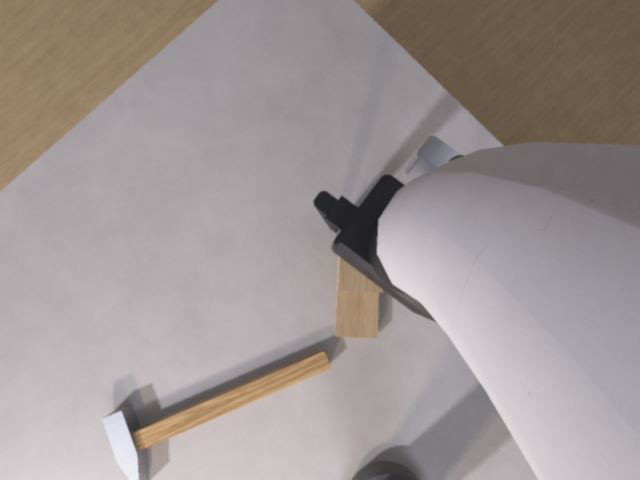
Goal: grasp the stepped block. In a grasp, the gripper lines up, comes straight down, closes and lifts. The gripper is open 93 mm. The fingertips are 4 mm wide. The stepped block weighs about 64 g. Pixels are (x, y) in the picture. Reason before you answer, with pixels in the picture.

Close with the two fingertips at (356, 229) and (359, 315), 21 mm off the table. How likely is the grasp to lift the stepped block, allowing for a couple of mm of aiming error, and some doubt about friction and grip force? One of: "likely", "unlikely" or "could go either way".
Way in: clear.
The fingers overlap it by 19 mm from their tips.
Width at the pads: 39 mm
Once gripped, the pads press on it head-on.
Weight: about 64 g
Center of mass: (358, 286), 14 mm horizontally from the middle of where it's gripped
The pads can hold that.
Answer: likely
